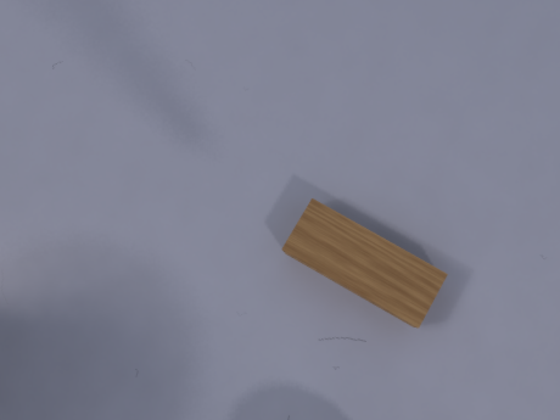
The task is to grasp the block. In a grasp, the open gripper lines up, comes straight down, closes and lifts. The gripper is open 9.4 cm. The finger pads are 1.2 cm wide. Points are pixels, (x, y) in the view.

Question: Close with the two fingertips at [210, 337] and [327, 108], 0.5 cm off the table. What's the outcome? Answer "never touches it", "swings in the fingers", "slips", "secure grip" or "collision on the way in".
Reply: never touches it
